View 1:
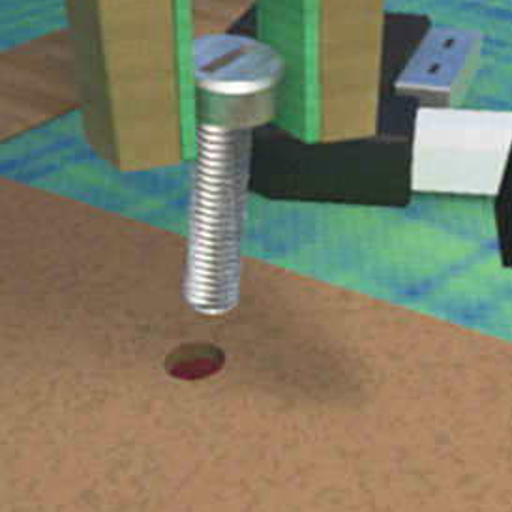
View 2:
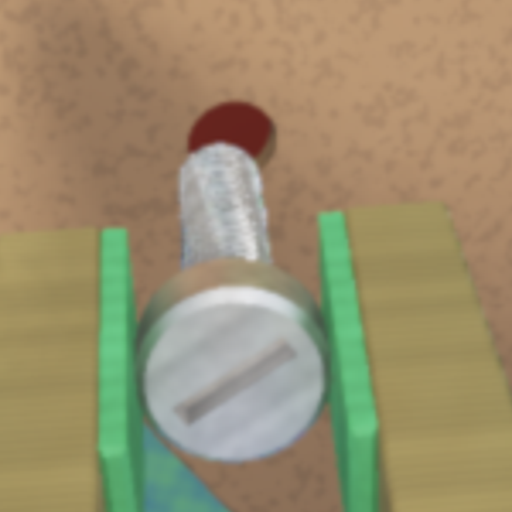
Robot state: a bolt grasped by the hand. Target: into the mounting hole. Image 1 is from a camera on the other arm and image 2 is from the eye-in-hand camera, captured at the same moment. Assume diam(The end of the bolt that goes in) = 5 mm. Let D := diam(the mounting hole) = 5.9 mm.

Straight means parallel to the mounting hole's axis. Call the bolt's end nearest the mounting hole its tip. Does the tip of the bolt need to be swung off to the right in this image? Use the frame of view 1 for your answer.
Yes.
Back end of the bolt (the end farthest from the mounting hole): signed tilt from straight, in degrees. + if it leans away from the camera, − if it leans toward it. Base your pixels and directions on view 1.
-2.1°
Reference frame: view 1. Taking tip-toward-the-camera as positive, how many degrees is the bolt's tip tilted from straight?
-2.1 degrees
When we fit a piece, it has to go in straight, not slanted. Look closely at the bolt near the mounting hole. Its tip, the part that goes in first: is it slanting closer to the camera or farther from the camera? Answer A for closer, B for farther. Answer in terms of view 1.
B
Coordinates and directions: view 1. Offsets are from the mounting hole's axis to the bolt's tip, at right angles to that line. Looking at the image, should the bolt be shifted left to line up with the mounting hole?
Yes
